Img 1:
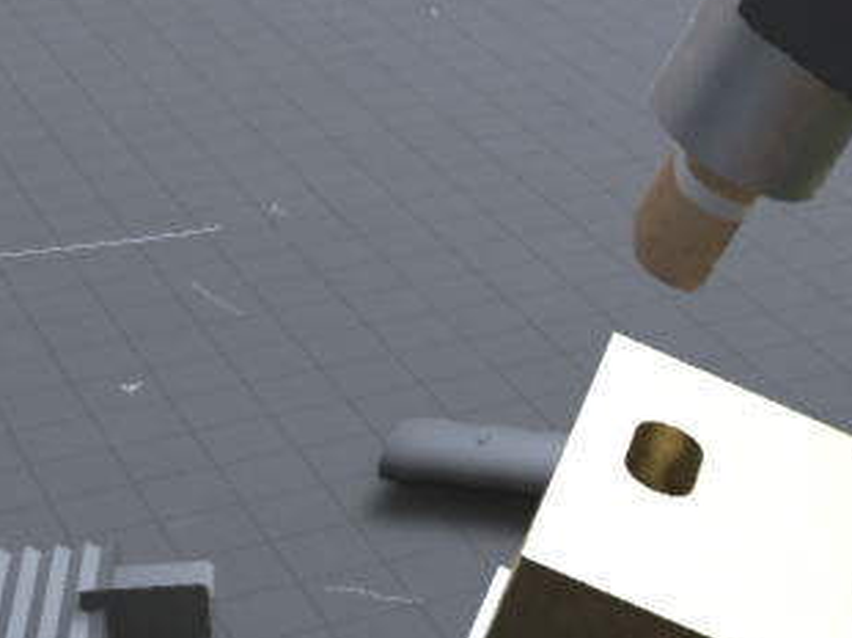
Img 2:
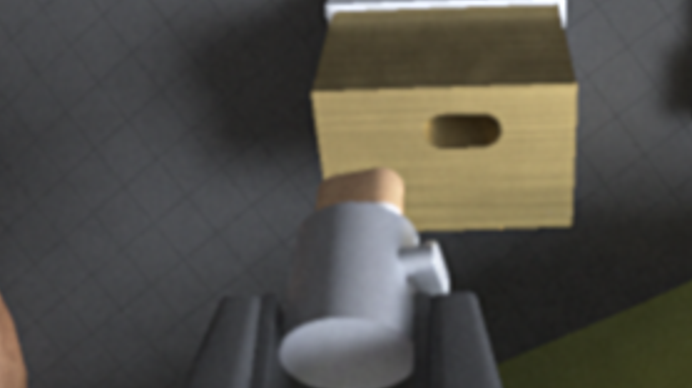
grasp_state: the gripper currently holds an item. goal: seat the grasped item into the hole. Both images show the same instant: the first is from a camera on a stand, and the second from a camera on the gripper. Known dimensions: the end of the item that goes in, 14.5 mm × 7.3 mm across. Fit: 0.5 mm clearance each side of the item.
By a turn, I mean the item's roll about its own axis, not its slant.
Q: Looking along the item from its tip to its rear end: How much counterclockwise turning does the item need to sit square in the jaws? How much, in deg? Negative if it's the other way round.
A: 10
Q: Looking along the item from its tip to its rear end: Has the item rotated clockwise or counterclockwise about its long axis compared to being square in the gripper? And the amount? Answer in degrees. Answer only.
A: Clockwise, 10°
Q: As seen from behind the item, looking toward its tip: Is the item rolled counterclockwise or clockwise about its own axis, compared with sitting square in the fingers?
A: Counterclockwise
